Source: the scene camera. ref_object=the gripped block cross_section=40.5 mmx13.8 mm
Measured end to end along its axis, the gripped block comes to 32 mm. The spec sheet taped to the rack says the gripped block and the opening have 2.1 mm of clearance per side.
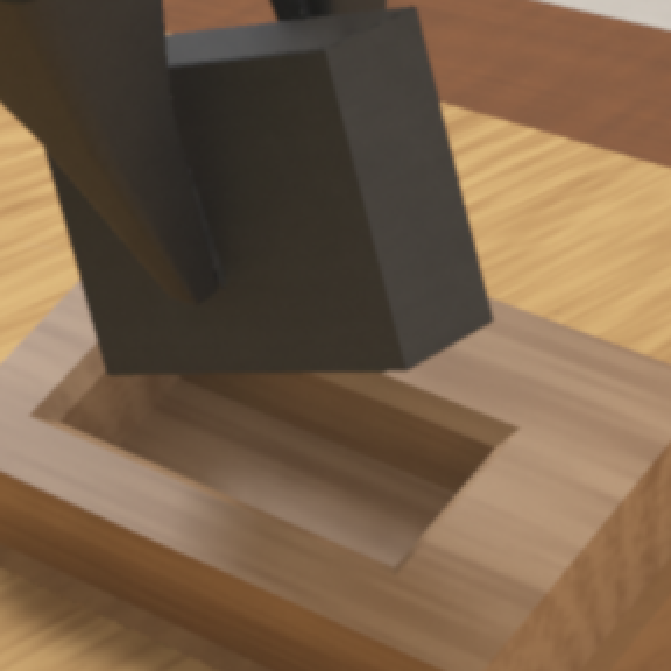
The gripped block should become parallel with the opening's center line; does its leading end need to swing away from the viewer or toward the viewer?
Away
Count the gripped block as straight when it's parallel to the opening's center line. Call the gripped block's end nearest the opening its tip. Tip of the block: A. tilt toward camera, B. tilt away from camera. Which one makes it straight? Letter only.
B
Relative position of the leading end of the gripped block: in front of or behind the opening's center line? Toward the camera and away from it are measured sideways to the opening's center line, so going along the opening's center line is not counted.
In front
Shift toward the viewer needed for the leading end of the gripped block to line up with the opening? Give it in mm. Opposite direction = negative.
-6
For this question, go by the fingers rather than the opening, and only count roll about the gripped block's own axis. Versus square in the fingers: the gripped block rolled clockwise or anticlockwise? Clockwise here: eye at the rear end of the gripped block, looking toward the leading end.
Anticlockwise
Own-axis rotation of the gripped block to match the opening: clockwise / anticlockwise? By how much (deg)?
Clockwise, 3 deg
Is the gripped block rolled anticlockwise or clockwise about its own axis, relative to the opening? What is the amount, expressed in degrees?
Anticlockwise, 3 deg
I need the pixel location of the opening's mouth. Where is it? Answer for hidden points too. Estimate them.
[267, 421]
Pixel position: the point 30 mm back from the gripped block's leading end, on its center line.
[219, 62]
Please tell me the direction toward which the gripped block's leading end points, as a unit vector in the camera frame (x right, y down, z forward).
[0.27, 0.93, 0.25]
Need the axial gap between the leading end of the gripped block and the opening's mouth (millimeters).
14 mm
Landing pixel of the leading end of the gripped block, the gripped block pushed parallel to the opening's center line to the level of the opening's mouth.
[322, 447]
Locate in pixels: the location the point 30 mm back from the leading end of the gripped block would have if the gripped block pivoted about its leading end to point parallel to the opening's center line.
[232, 130]
